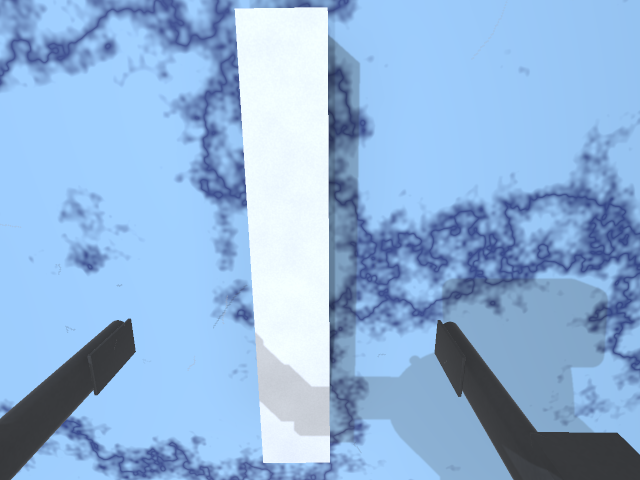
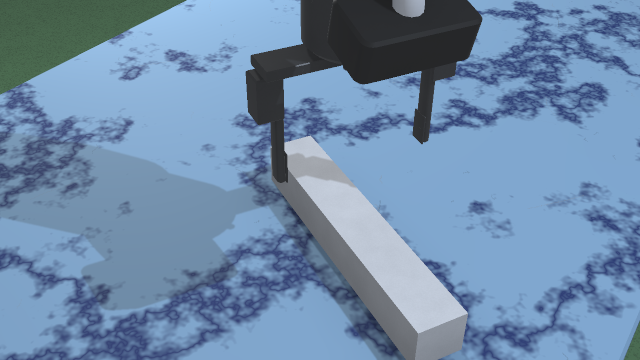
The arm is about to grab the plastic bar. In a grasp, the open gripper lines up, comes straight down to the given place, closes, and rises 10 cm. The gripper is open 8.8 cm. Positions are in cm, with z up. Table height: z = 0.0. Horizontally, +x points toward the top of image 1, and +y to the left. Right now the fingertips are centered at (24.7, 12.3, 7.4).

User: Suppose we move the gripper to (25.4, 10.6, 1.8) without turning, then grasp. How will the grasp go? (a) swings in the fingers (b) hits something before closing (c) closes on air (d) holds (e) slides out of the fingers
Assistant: d

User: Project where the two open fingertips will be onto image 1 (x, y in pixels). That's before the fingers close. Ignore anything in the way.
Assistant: (232, 254) and (435, 255)
